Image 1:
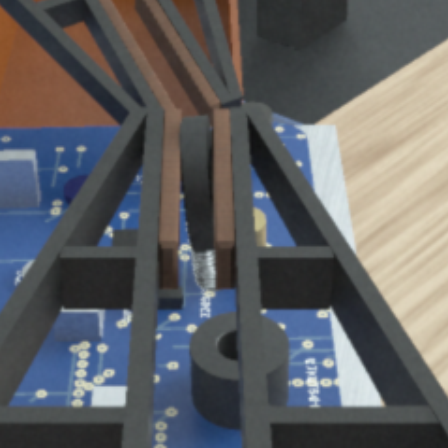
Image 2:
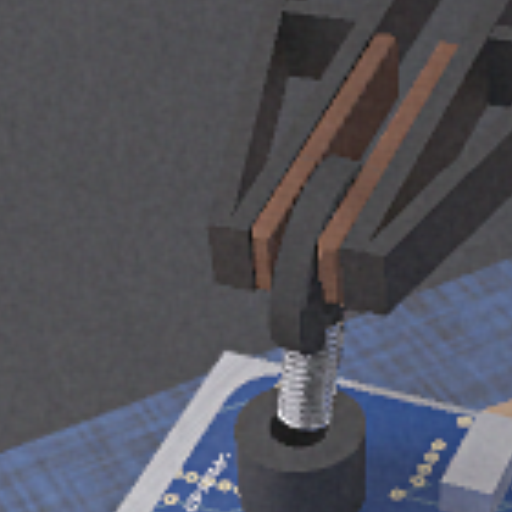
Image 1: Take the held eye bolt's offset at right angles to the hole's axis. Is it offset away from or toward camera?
Away

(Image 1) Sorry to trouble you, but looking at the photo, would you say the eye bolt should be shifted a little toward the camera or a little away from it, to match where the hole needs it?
toward

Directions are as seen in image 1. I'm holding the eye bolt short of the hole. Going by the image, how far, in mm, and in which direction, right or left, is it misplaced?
2.8 mm, left

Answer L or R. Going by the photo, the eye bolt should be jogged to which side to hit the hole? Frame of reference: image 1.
R

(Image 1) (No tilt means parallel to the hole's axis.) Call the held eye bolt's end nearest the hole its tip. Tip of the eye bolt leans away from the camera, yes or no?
Yes

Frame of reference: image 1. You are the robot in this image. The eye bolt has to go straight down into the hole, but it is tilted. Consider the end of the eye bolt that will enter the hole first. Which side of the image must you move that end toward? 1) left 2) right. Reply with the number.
1

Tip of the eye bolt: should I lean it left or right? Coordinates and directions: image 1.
Left.

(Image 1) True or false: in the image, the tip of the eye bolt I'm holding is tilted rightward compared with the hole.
True
